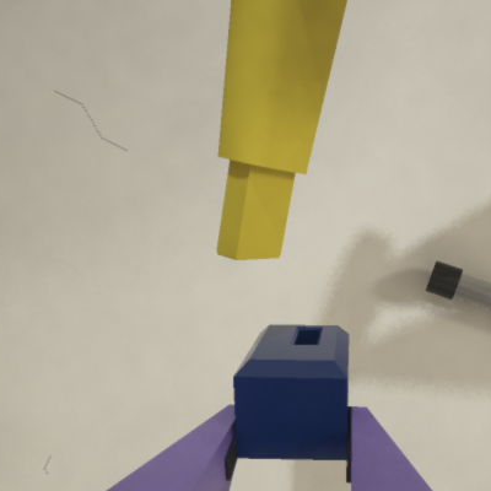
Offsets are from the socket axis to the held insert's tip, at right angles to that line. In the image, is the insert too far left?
Yes
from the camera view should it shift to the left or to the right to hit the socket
to the right
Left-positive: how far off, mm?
10.1 mm
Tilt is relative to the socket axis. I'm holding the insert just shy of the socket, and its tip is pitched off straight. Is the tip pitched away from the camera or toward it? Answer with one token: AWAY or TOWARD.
AWAY
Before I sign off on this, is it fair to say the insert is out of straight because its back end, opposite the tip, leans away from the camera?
No
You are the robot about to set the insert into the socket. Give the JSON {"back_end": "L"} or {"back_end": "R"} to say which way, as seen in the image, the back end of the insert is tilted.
{"back_end": "R"}
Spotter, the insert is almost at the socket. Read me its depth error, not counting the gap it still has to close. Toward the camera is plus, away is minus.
+13.6 mm
